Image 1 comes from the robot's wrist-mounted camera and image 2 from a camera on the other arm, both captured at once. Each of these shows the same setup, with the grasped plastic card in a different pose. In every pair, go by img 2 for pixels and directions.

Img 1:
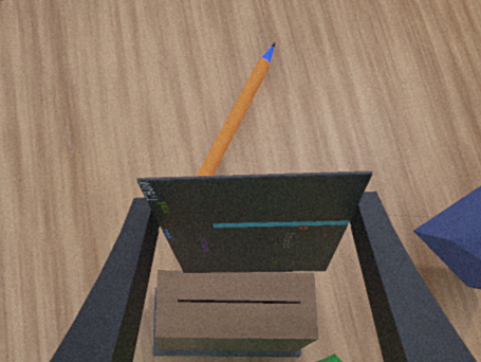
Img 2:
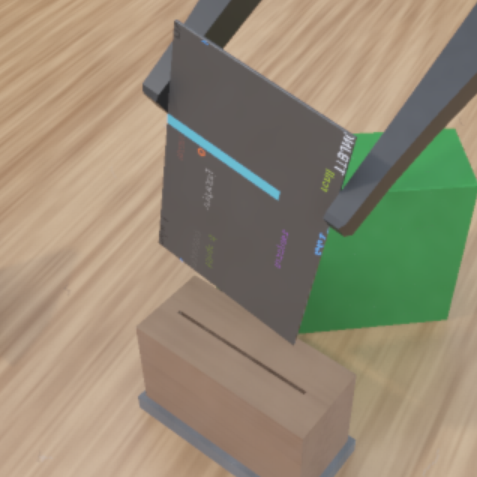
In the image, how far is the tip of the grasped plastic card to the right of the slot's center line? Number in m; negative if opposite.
-0.0041
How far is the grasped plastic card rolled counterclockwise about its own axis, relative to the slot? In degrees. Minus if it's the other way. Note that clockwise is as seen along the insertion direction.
-1
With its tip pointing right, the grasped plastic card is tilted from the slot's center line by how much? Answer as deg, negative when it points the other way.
-7
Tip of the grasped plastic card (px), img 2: [224, 292]
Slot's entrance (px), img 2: [239, 350]
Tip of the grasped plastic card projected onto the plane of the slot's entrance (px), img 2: [227, 357]
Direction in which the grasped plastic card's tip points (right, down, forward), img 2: [-0.20, 0.67, 0.72]

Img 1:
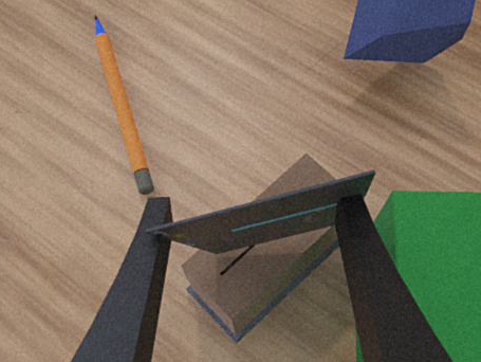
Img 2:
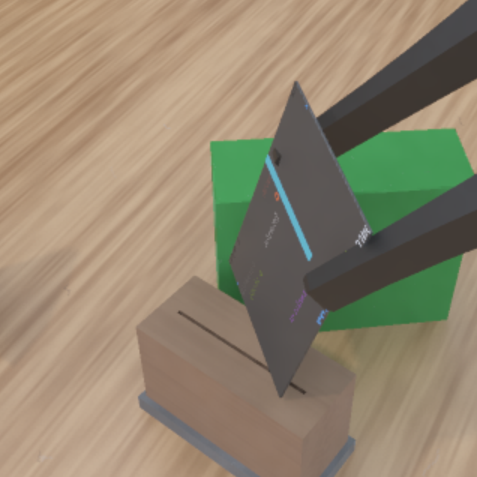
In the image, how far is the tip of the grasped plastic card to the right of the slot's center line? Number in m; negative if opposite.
+0.0048
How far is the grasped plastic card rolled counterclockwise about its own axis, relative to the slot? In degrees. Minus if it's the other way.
-32
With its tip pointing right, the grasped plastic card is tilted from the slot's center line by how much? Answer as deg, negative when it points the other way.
-14
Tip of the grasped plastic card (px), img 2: [253, 325]
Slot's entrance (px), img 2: [239, 350]
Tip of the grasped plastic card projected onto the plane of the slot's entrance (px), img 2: [253, 337]
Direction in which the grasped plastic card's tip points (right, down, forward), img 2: [-0.31, 0.65, 0.70]

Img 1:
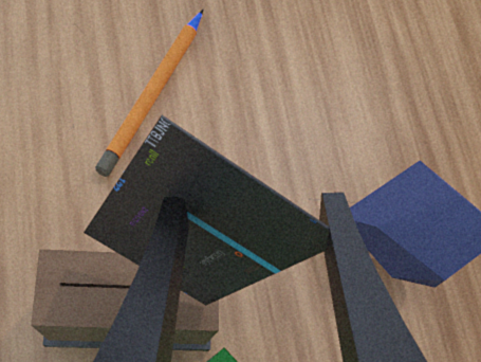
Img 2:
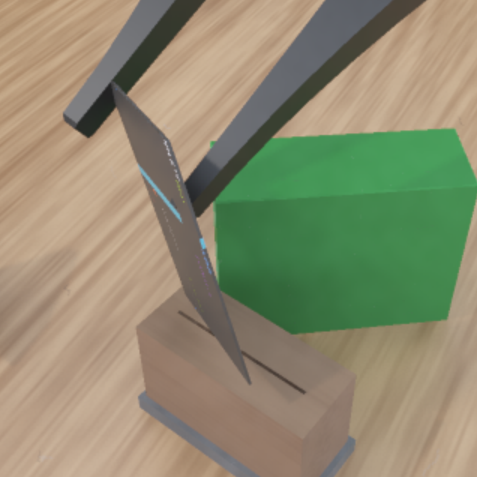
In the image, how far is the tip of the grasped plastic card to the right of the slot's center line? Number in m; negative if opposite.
-0.0074
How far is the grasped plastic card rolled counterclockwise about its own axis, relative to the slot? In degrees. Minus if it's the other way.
-25
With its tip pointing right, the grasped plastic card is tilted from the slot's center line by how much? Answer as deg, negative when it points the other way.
+13
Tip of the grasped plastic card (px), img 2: [216, 336]
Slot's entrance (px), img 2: [239, 350]
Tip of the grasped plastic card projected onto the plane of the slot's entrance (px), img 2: [217, 352]
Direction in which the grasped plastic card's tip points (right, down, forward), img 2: [0.18, 0.82, 0.54]

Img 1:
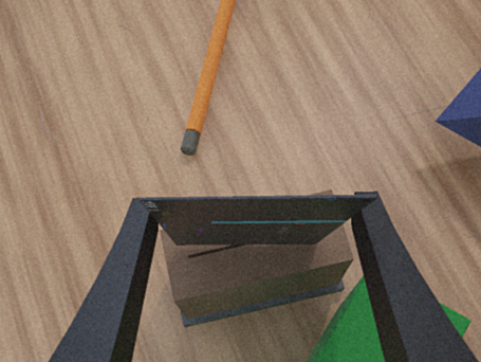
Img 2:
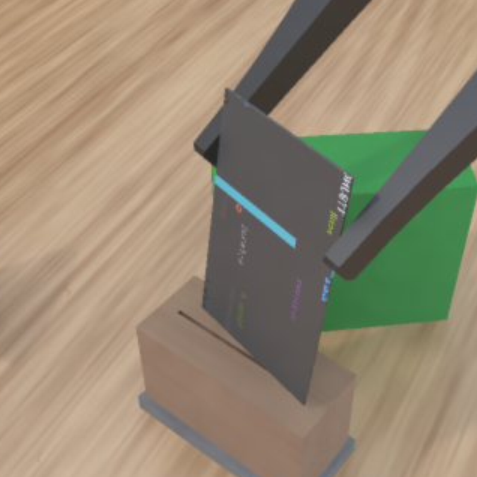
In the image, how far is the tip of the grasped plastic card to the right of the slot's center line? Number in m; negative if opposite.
+0.0037
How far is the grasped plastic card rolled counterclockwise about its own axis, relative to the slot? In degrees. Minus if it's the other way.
-13
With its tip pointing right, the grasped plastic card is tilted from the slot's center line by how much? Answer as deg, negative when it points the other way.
-7
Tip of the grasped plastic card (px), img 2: [250, 353]
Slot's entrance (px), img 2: [239, 350]
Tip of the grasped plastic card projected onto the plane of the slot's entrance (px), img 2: [250, 356]
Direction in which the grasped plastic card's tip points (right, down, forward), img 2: [-0.17, 0.83, 0.54]

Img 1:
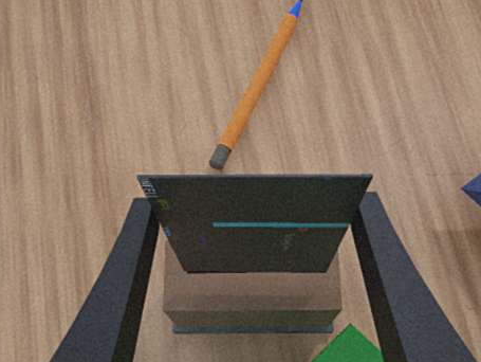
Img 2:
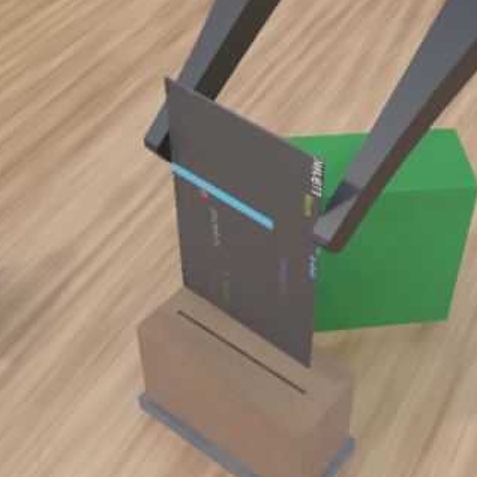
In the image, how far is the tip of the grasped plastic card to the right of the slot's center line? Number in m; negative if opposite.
+0.0016
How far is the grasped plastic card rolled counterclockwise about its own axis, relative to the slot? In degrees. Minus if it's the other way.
-2
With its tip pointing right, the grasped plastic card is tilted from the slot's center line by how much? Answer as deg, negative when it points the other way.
0
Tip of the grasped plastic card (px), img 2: [244, 324]
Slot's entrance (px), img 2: [239, 350]
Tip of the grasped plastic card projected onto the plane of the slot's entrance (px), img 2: [244, 344]
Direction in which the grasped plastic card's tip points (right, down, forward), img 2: [-0.06, 0.74, 0.67]

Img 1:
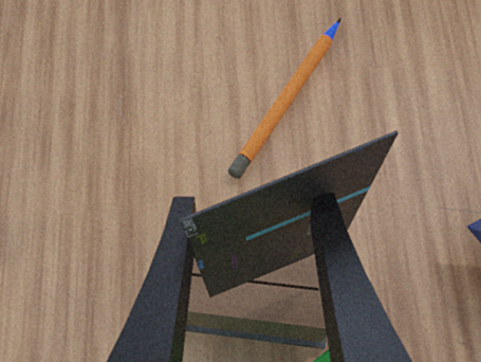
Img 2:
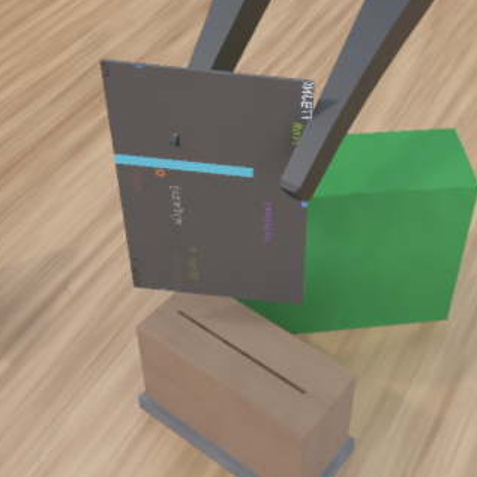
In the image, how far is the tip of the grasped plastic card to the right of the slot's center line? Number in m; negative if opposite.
-0.0063
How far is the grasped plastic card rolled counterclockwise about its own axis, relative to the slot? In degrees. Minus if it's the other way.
+30
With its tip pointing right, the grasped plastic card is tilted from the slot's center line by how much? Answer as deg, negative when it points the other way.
0
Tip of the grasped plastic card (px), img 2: [218, 295]
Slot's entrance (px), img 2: [239, 350]
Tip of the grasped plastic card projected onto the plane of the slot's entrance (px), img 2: [220, 339]
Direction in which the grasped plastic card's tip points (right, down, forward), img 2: [-0.06, 0.74, 0.67]
